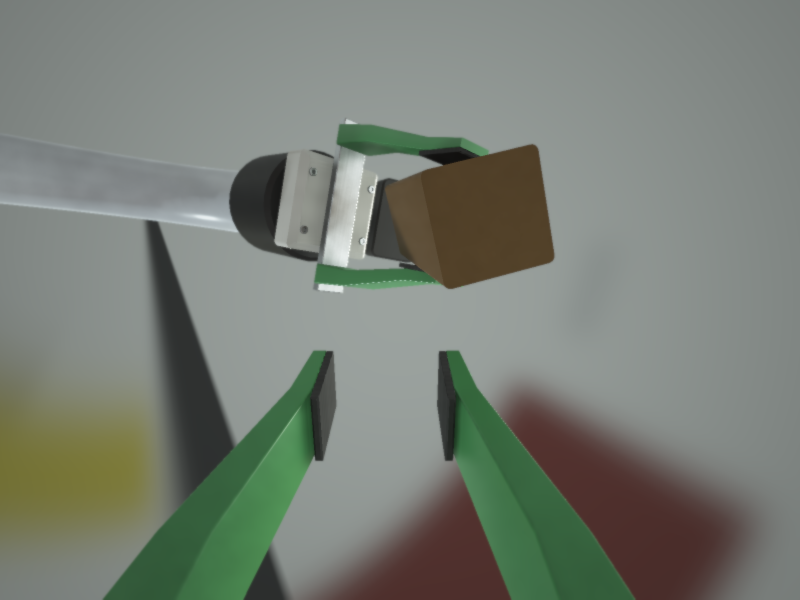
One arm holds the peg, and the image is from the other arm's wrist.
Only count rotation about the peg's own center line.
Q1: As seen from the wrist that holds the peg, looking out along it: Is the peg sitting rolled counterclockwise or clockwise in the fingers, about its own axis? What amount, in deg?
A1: Clockwise, 24°
